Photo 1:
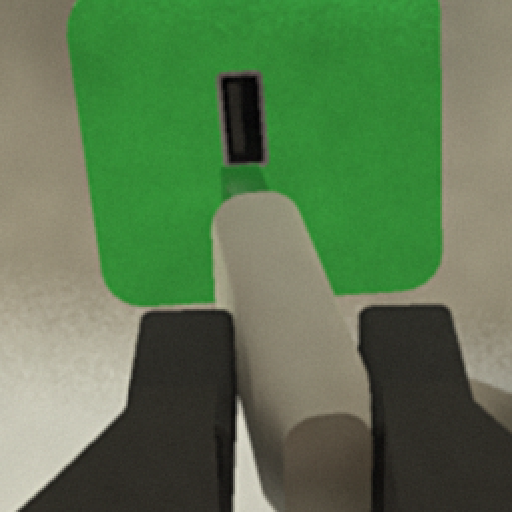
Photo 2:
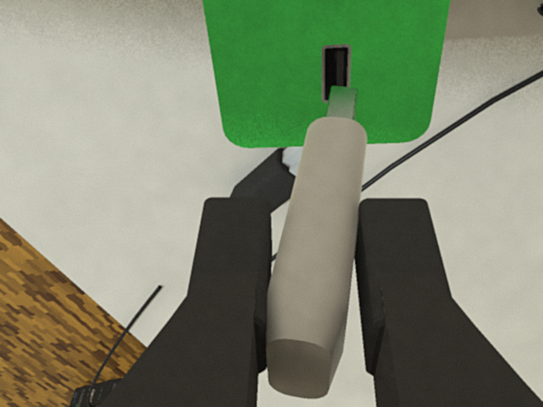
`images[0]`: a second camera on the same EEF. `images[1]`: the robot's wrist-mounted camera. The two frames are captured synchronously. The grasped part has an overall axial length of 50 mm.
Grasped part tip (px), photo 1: (241, 212)
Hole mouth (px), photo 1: (242, 120)
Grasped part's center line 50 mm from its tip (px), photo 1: (326, 476)
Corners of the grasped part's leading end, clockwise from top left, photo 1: (219, 166), (259, 163), (262, 257), (224, 260)
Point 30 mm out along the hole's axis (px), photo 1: (237, 224)
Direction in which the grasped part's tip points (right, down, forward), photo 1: [-0.16, -0.44, 0.89]
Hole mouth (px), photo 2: (335, 74)
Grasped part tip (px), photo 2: (342, 115)
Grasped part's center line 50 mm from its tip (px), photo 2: (298, 368)
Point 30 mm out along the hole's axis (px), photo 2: (345, 165)
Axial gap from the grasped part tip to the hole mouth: 20 mm
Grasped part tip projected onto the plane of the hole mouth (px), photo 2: (336, 60)
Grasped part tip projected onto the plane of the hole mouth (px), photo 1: (244, 144)

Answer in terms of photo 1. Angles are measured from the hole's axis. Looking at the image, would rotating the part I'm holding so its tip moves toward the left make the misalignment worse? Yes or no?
Yes

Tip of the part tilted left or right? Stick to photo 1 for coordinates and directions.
Left

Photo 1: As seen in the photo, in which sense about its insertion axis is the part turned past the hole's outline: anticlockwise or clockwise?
clockwise

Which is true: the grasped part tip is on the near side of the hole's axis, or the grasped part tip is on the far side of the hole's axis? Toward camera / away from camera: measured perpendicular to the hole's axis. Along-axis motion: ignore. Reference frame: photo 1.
Far side

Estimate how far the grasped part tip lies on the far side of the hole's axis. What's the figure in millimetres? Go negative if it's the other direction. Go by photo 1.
3

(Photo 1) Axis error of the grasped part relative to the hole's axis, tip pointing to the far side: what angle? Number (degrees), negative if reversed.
1.1
